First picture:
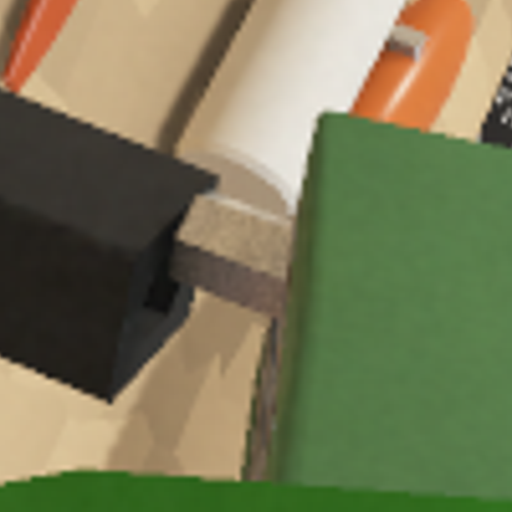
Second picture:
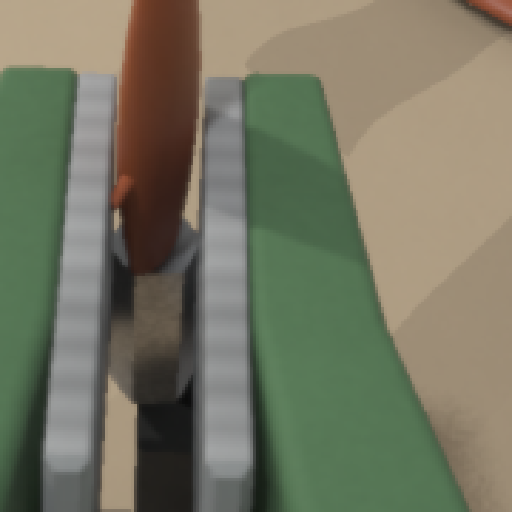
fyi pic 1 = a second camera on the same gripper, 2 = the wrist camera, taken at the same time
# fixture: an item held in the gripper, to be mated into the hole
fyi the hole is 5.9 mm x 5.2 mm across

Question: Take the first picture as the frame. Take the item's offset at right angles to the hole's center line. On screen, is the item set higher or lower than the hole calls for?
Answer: higher

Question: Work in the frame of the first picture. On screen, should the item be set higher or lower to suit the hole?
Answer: lower

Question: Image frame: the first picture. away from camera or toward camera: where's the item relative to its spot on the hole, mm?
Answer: toward camera, 2.5 mm
